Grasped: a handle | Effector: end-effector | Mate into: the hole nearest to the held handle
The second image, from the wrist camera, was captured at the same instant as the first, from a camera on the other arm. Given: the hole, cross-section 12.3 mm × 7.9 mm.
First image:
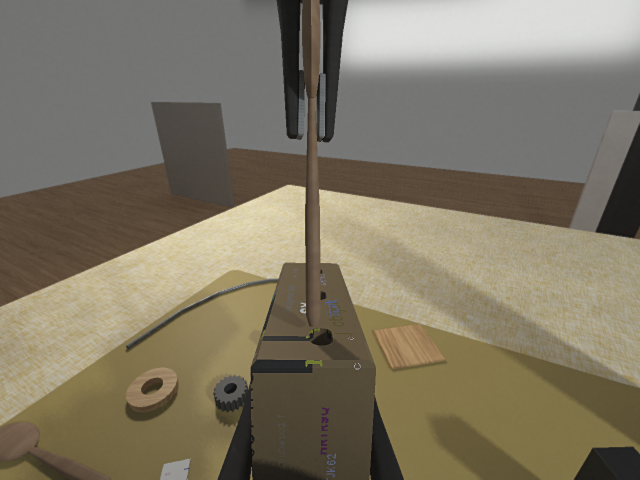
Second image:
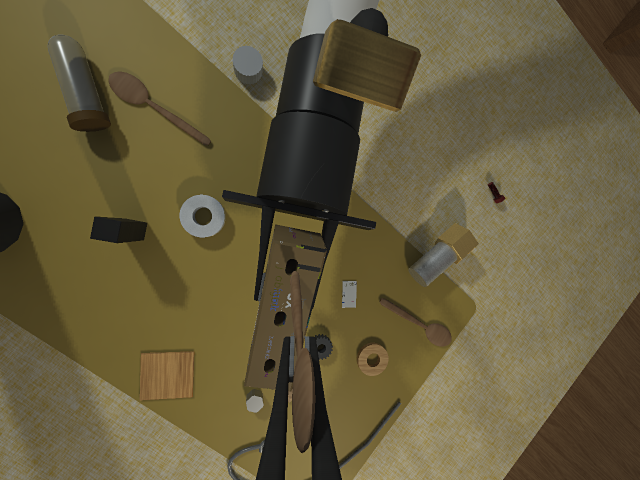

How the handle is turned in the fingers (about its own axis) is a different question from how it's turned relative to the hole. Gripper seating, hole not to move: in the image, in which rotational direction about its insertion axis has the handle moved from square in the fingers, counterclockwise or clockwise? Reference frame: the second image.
Clockwise

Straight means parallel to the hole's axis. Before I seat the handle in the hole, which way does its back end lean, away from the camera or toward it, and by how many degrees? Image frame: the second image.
Away from the camera, by 5 degrees.

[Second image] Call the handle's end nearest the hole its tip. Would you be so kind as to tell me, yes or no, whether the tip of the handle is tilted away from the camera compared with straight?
No

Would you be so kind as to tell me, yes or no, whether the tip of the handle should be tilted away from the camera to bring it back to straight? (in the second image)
Yes

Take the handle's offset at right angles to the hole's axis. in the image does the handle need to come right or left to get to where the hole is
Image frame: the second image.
left

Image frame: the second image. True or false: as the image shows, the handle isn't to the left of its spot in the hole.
True

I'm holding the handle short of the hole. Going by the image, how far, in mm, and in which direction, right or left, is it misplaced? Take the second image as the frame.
1.5 mm, right

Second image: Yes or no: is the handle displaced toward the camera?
No
